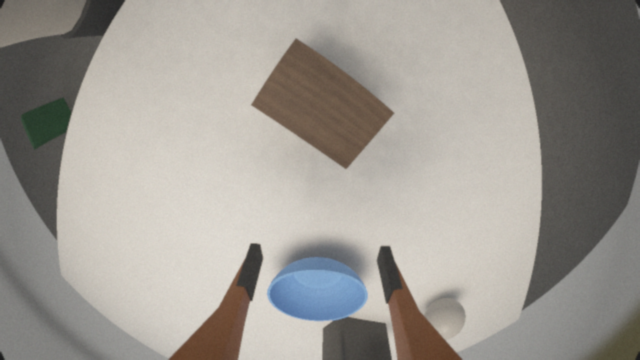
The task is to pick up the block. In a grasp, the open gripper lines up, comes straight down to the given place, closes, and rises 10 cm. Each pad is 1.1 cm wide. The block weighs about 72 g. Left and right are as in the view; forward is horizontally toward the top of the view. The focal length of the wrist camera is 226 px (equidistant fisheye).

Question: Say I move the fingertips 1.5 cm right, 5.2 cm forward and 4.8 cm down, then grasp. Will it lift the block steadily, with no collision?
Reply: No.

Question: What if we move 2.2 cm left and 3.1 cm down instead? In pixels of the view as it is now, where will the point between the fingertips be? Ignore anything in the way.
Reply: (289, 220)

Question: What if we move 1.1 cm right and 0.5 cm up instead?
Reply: (339, 260)
